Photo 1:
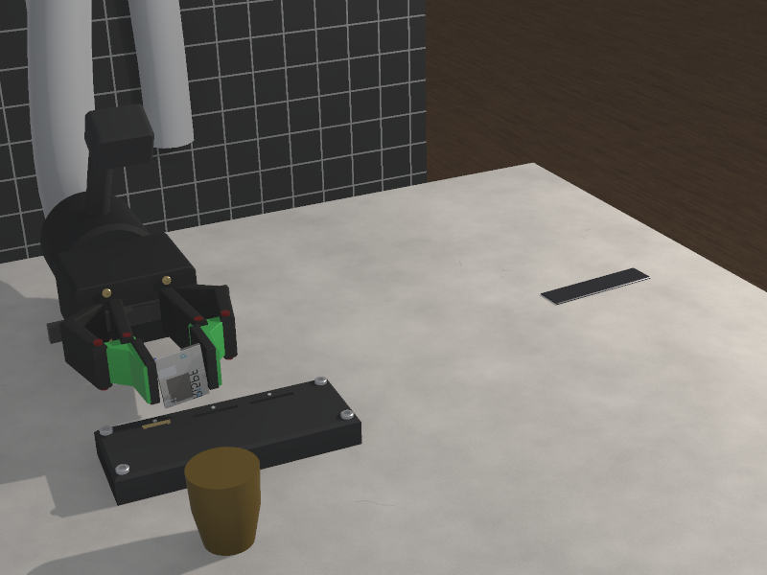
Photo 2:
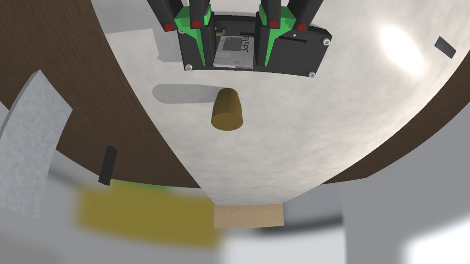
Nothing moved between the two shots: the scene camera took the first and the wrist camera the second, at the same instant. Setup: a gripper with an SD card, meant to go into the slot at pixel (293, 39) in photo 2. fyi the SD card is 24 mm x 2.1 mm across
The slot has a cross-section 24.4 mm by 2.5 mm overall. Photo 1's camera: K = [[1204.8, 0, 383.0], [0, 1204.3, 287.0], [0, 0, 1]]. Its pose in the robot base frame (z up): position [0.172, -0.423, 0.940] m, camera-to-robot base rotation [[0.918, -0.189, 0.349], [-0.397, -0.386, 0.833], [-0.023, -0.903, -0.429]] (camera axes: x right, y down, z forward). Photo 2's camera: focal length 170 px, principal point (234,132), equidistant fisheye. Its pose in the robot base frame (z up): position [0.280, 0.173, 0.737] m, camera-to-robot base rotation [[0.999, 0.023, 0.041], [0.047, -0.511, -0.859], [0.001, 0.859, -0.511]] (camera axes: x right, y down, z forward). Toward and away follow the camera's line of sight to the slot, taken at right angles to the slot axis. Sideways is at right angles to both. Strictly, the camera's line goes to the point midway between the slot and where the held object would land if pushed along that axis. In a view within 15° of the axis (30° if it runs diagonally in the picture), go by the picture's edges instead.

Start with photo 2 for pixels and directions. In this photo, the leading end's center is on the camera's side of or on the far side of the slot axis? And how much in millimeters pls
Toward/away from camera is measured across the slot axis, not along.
20.1 mm to the camera's side

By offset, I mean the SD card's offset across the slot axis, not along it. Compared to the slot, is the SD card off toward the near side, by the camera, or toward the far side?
Toward the near side, 20.1 mm.

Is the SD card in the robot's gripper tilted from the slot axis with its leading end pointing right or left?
right

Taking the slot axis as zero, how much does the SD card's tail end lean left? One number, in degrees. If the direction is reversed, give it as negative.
8.7

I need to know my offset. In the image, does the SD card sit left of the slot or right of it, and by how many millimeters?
Left of it, 40.3 mm

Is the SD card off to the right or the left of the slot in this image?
The left

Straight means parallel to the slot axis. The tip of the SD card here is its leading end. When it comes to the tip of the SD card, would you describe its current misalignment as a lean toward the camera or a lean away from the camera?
Toward

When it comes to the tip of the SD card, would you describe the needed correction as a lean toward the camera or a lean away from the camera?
Away
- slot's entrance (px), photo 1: (271,398)
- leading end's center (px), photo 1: (187,400)
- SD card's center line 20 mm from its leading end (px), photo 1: (180,370)
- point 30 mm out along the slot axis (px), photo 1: (268,348)
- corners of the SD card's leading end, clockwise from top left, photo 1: (164,406), (208,391), (209,393), (165,409)
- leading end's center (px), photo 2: (237,37)
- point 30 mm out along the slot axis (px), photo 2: (304,60)
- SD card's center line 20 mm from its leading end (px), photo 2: (234,54)
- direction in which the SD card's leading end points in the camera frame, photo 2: [0.11, -0.91, 0.40]
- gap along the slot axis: 9.6 mm
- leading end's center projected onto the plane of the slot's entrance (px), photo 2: (237,31)
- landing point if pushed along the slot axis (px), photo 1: (188,416)
